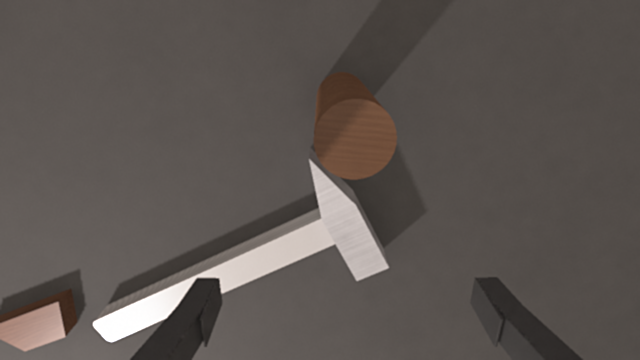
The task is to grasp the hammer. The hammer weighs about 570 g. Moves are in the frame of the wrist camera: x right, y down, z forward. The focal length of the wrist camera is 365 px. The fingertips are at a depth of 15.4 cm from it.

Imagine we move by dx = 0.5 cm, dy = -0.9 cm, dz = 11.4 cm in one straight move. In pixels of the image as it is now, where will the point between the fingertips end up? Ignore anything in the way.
(341, 231)

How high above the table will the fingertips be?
3.1 cm

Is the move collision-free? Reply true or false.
true
